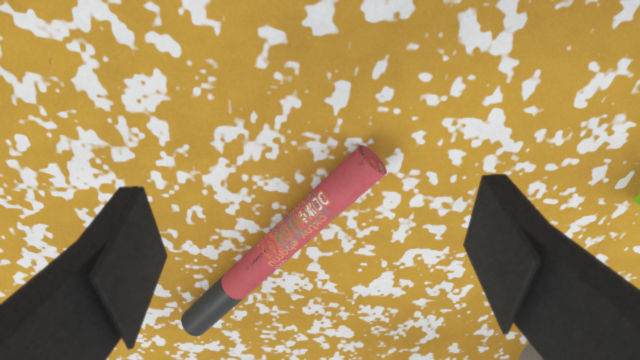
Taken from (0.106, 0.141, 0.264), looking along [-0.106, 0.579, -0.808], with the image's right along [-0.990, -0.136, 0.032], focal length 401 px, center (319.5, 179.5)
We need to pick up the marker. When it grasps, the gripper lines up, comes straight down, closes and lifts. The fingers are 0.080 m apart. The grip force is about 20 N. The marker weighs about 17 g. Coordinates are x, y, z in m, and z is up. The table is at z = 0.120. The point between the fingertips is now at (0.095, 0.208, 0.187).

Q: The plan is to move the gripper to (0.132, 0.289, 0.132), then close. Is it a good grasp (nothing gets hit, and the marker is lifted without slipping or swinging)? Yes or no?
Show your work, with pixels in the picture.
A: Open fingertips: (128, 266) and (297, 260)
Their height above the table: 0.012 m
Way in: a finger hits the marker at (297, 247).
Answer: No
